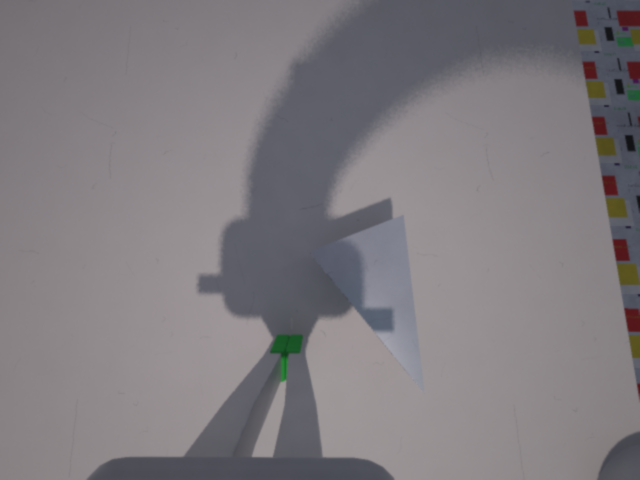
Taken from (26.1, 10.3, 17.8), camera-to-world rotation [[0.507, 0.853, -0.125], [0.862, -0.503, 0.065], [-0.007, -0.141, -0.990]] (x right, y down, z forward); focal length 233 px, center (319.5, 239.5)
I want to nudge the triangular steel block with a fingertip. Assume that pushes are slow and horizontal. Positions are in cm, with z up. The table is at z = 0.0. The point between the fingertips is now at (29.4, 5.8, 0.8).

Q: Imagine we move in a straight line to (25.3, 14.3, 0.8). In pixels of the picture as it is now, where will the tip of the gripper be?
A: (363, 235)

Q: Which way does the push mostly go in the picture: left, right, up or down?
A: up

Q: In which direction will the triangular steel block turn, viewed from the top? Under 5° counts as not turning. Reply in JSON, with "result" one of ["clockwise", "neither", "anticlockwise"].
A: {"result": "clockwise"}
